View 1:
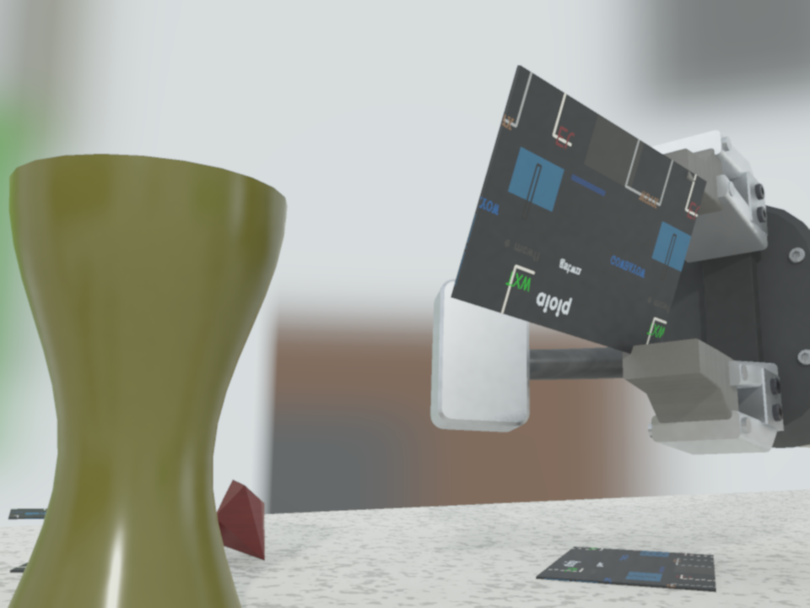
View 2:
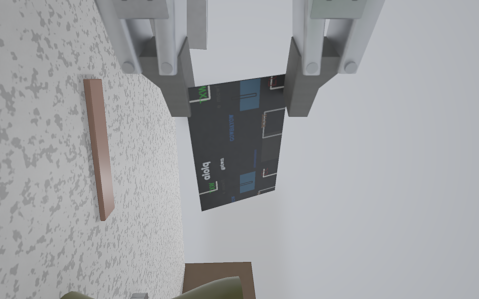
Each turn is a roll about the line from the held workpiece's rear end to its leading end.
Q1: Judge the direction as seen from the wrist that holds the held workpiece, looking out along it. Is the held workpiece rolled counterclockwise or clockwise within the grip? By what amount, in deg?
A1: counterclockwise, 21°

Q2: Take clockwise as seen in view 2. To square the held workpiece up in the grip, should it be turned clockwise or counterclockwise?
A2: clockwise

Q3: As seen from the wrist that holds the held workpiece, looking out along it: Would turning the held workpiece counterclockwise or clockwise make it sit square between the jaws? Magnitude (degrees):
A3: clockwise, 21°
